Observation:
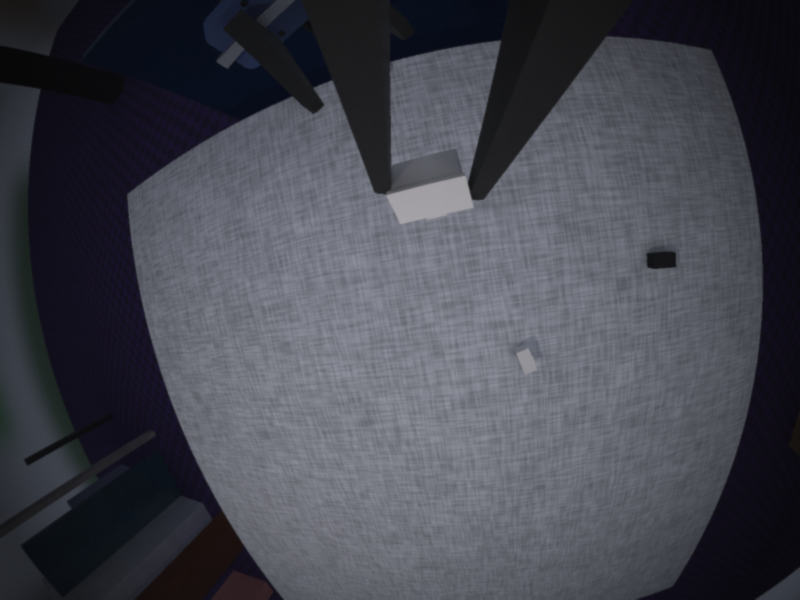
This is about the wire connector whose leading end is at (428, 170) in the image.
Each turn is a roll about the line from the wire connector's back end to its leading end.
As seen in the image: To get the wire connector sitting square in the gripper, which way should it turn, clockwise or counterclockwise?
clockwise

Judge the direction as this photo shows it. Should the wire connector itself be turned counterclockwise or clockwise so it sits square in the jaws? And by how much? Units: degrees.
21° clockwise
